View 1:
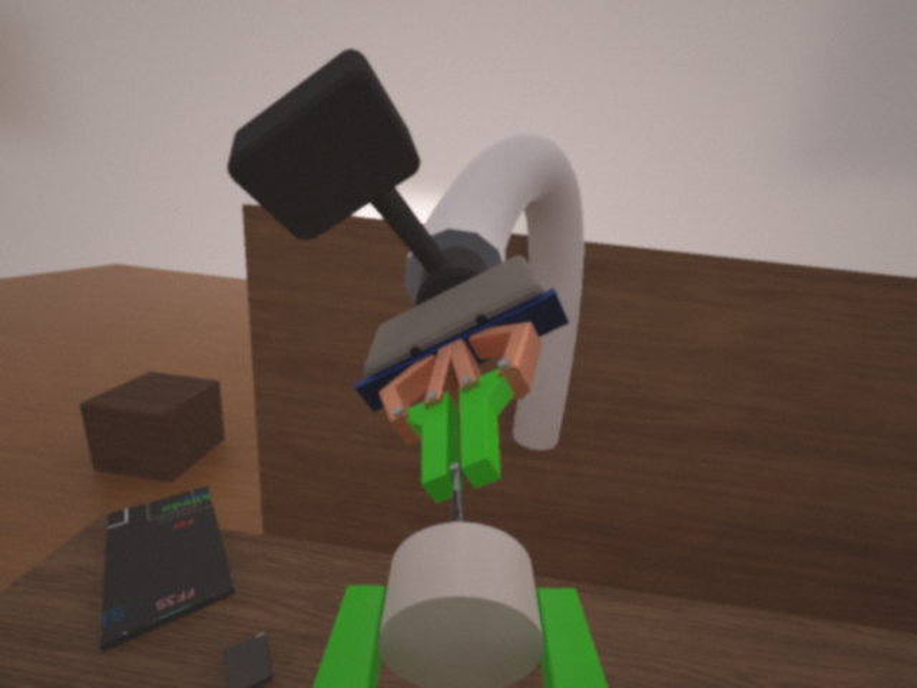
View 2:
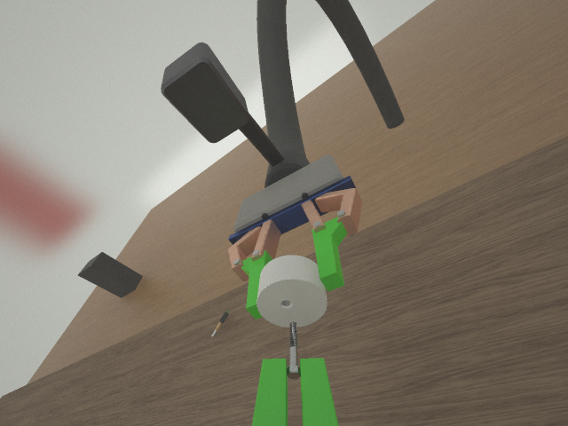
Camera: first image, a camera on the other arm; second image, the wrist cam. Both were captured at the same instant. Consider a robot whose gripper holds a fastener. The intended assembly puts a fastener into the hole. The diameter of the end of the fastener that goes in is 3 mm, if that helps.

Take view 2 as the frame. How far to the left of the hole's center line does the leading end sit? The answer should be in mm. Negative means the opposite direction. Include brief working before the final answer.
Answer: Leading end at (293, 323), hole at (286, 304)
Gap along the axis ≈ 11.2 mm
Pushed straight in, it lands at (292, 301)
Its miss has a component of 6.4 px right
Scale that way ≈ 2.2 px/mm
Offset = 6.4 / 2.2 = 2.9 mm
=> -2.9
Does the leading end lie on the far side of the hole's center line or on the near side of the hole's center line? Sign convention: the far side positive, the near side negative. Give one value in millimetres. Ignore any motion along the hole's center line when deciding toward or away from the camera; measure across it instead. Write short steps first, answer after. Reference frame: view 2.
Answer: View 2: leading end at (293, 323), hole at (286, 304)
View 1: leading end at (456, 525), hole at (470, 567)
Let g be the gap along the axis, d the offset away from view 2's camera, and s the offset to the right in view 2
s ≈ 2.9 mm
In view 2 it looks 7.4 mm out along the axis: 0.76 g + 0.65 d - 0.01 s = 7.4
In view 1 it looks 9.2 mm out along the axis: 0.81 g - 0.52 d - 0.27 s = 9.2
Solving: g = 11.2 mm, d = -1.7 mm
=> -1.7
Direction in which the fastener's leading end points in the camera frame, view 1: [-0.03, 0.43, -0.90]
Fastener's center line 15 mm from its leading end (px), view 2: (293, 360)
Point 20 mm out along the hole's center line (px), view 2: (286, 346)
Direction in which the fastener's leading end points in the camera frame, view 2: [0.03, -0.49, 0.87]
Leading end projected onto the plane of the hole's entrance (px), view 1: (455, 566)
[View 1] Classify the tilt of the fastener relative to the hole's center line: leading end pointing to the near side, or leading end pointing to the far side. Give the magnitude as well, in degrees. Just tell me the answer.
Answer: 1° to the far side
